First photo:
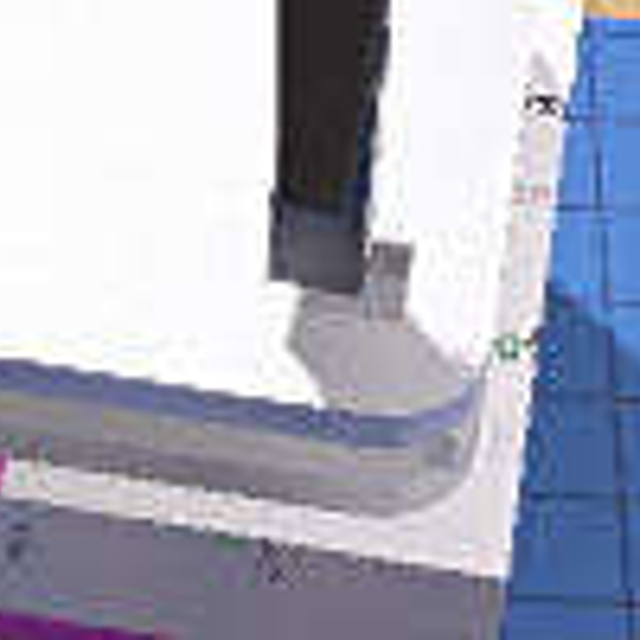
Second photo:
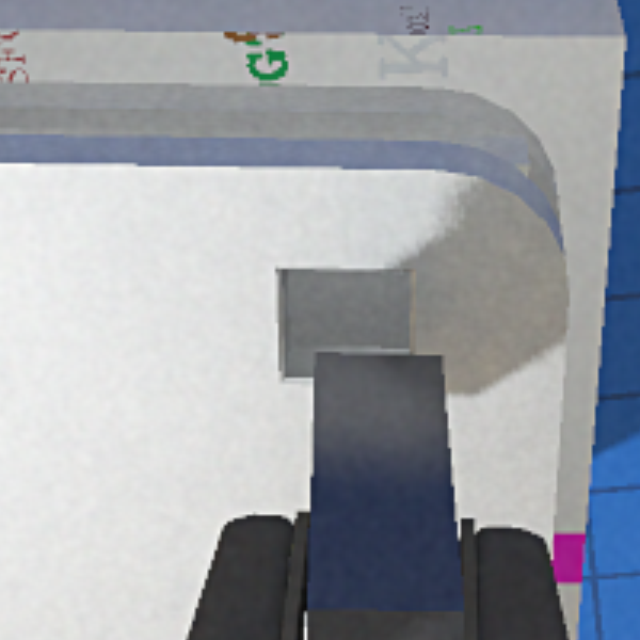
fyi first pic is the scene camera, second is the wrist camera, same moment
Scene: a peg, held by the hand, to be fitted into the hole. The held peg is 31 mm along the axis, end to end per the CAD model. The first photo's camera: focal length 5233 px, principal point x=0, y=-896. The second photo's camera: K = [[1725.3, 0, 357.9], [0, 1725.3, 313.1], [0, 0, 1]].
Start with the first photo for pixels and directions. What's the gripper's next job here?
Tilt the peg's rear end 3 deg away from the camera, pivoting on its tip. Move the peg 4.1 mm right and 2.5 mm away from the camera. Then slide it straight in.
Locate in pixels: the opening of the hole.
x=357, y=274
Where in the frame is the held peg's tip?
x=320, y=251
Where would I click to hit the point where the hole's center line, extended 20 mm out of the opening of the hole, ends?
x=371, y=143
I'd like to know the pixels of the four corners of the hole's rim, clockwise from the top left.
x=314, y=229, x=413, y=244, x=401, y=320, x=301, y=304
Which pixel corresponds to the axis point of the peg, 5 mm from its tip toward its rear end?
x=323, y=220
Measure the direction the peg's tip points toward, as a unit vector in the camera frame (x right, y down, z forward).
[-0.02, 0.78, 0.62]
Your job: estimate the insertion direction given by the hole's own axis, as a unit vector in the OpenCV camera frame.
[-0.03, 0.81, 0.59]
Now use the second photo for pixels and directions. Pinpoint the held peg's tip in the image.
x=376, y=406
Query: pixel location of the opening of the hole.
x=346, y=328
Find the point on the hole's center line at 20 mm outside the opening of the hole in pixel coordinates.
x=333, y=470
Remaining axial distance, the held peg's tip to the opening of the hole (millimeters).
5.6 mm
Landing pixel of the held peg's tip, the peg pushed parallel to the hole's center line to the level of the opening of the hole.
x=378, y=369
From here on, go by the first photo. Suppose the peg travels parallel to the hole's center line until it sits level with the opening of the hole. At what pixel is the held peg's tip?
x=317, y=287
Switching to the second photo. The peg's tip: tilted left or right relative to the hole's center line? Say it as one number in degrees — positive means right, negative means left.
-3
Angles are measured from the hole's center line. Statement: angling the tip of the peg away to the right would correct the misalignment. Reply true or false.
true
